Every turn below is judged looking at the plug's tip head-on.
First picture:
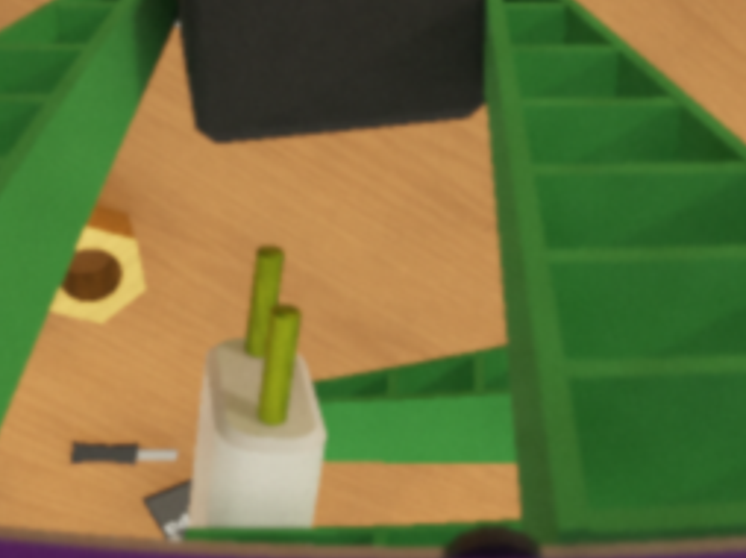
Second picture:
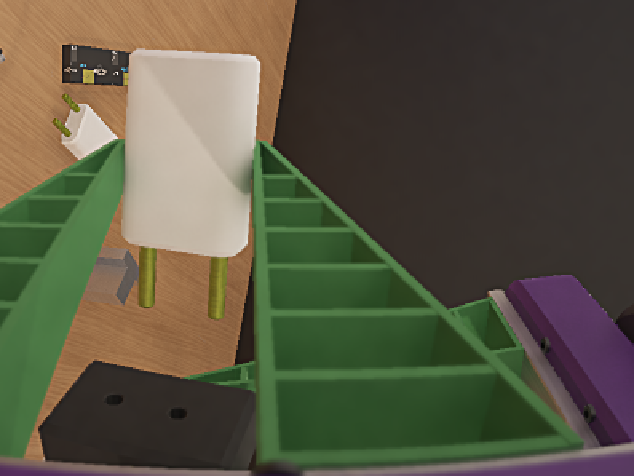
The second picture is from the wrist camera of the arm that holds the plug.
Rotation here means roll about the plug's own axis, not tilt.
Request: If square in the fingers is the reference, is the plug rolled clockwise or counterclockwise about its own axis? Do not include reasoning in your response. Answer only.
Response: counterclockwise
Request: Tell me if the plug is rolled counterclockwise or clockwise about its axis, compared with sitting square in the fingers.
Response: counterclockwise
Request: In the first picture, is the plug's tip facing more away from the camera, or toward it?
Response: toward
